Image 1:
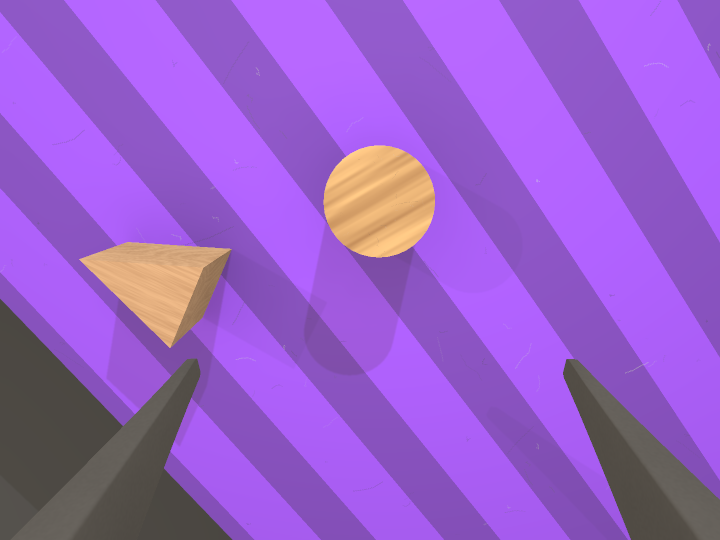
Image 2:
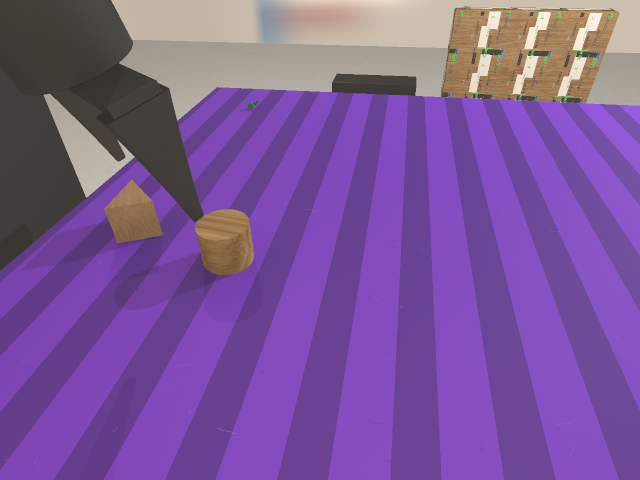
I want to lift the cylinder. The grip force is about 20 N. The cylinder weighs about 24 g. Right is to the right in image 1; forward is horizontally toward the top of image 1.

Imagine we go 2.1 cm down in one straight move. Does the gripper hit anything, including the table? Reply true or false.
false
